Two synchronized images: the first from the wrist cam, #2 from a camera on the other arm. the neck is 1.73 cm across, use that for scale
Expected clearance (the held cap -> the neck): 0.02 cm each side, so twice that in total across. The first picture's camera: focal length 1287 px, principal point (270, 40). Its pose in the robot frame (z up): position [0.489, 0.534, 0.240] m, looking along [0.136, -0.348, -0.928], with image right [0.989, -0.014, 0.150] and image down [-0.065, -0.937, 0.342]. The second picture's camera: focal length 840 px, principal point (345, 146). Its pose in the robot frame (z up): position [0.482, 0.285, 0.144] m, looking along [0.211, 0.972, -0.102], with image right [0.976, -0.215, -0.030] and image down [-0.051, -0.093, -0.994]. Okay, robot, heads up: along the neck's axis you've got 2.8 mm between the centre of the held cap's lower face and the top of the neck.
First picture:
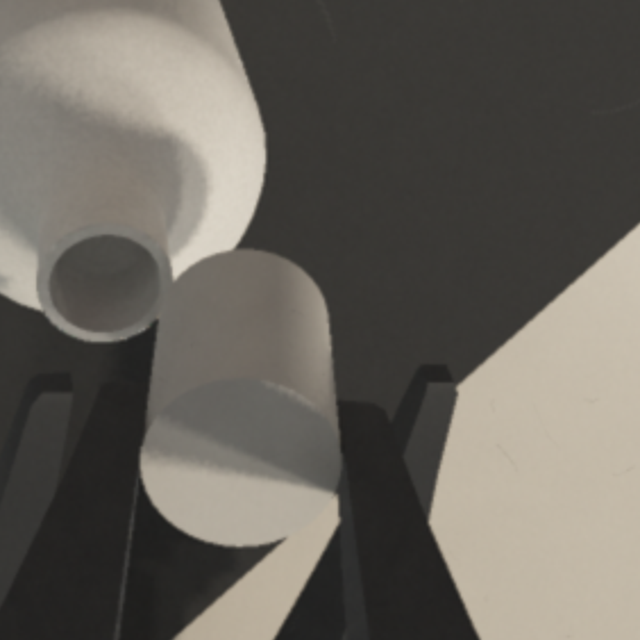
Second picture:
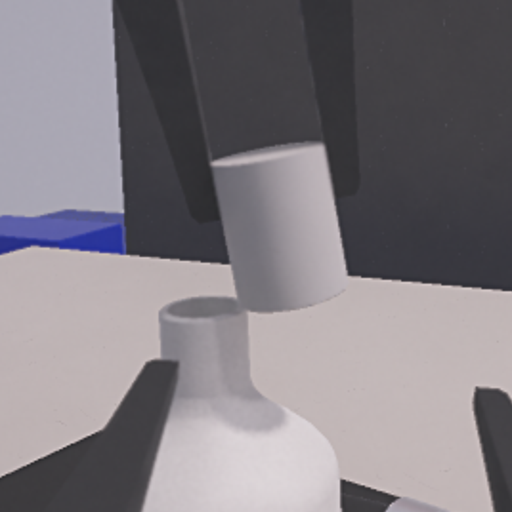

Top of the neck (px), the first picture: (105, 284)
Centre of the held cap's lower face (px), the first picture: (243, 323)
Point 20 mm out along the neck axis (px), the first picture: (110, 376)
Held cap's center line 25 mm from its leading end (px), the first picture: (241, 446)
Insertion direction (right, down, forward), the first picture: [-0.15, -0.34, 0.93]
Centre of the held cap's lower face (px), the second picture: (293, 293)
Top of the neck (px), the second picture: (203, 307)
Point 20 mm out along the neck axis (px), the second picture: (198, 207)
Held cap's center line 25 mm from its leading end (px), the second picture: (270, 168)
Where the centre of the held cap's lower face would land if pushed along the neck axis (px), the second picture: (294, 307)
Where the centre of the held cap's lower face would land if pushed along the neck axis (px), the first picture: (240, 311)
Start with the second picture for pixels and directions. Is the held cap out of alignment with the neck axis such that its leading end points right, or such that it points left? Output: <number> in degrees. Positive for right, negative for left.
8
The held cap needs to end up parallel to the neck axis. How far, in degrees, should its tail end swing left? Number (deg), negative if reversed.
-8
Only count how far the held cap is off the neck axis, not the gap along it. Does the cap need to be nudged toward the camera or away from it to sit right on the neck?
Away from it
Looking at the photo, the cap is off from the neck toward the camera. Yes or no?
Yes
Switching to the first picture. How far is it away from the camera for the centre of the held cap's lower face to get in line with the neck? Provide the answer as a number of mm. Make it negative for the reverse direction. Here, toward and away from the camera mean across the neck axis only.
-7.3
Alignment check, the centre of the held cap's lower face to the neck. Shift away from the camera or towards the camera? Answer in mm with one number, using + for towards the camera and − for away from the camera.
7.3
